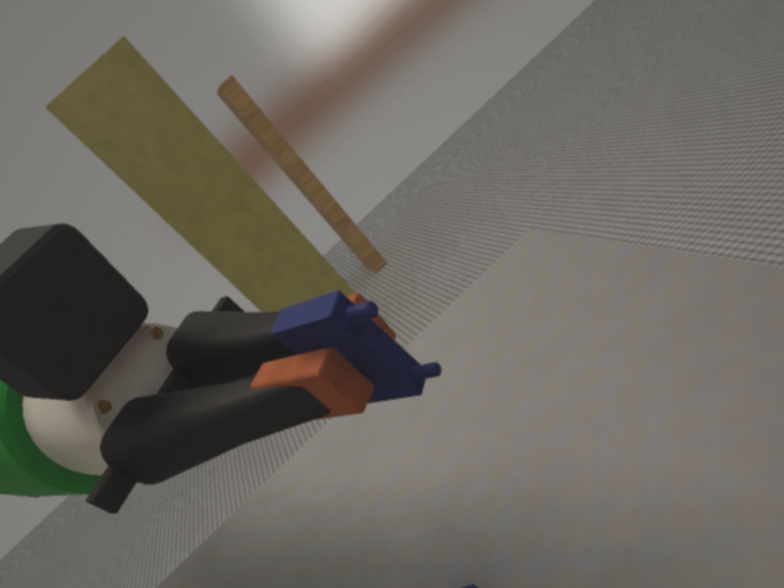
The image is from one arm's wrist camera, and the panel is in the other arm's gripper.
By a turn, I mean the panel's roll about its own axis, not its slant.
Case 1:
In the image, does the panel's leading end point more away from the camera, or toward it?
toward

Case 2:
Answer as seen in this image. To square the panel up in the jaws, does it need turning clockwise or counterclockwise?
clockwise
